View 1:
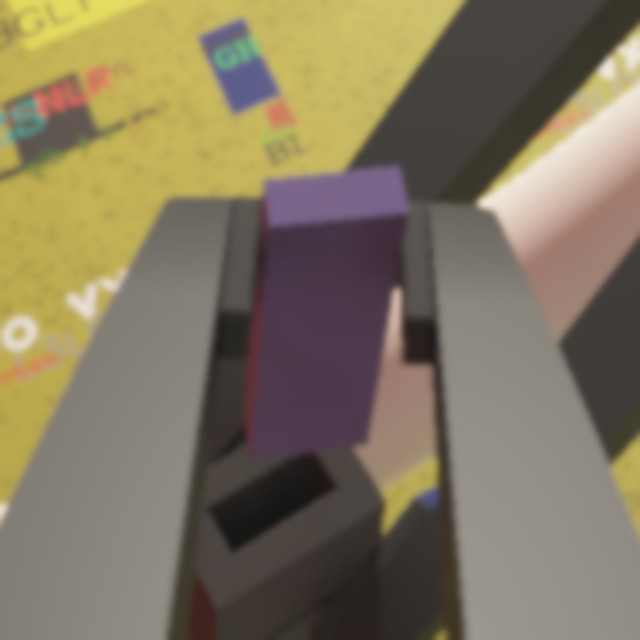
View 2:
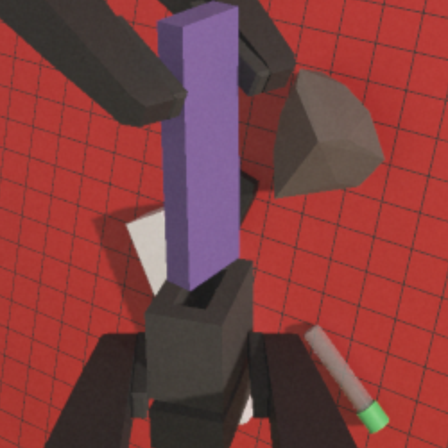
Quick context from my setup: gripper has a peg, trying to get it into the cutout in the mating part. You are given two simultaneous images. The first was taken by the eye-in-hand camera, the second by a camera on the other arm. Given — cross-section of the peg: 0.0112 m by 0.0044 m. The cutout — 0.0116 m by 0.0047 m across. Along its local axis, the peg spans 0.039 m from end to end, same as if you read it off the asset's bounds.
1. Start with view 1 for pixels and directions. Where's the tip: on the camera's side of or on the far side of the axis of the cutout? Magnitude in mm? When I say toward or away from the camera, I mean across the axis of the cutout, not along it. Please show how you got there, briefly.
View 1: tip at (305, 429), cutout at (272, 499)
View 2: tip at (203, 268), cutout at (201, 285)
Let g be the gap along the axis, d the offset away from view 1's camera, and s the offset to the right in view 1
s ≈ 2.8 mm
In view 1 it looks 6.1 mm out along the axis: 0.38 g + 0.92 d - 0.02 s = 6.1
In view 2 it looks 2.4 mm out along the axis: 0.85 g - 0.42 d - 0.33 s = 2.4
Solving: g = 6.0 mm, d = 4.2 mm
Answer: far side, 4.2 mm

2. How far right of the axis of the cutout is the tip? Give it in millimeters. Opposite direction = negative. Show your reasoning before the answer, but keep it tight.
Tip at (305, 429), cutout at (272, 499)
Gap along the axis ≈ 6.0 mm
Pushed straight in, it lands at (303, 457)
Its miss has a component of 28.8 px right
Scale that way ≈ 10.32 px/mm
Offset = 28.8 / 10.32 = 2.8 mm
Answer: 2.8

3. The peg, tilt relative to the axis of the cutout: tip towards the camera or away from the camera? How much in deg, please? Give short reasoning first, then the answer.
Tip at (305, 429)
30 mm back along its center line: (327, 258)
If it were straight, that would be at (317, 268)
The difference has a component of 10.5 px away from the camera
At about 10.94 px/mm, that's 10.5 / 10.94 = 1.0 mm
Its rear end leans asin(1.0 / 30) = 2° that way, so its tip points towards the camera
Answer: towards, 2 deg

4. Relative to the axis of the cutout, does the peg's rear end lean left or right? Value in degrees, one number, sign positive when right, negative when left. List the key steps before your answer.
Tip at (305, 429)
30 mm back along its center line: (327, 258)
If it were straight, that would be at (317, 268)
The difference has a component of 9.3 px right
At about 11.97 px/mm, that's 9.3 / 11.97 = 0.8 mm
Its rear end leans asin(0.8 / 30) = 2° that way, so its tip points left
Answer: 2

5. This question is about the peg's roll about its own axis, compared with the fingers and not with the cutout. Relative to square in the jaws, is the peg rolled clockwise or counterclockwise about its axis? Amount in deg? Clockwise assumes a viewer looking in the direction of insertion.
counterclockwise, 10 deg

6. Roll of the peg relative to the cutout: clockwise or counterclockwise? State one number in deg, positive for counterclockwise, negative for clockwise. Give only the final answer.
-23

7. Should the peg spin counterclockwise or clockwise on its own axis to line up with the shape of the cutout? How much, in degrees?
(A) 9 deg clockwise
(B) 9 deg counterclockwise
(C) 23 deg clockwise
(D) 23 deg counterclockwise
D
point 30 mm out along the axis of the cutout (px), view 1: (279, 348)
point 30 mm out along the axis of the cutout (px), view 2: (197, 103)
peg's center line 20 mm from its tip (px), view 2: (201, 145)
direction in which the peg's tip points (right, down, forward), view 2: [0.02, 0.93, 0.36]
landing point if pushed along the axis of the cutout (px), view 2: (204, 303)

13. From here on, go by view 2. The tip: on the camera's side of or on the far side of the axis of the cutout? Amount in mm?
camera's side, 5.0 mm

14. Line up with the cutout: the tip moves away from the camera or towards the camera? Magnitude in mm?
away, 5.0 mm
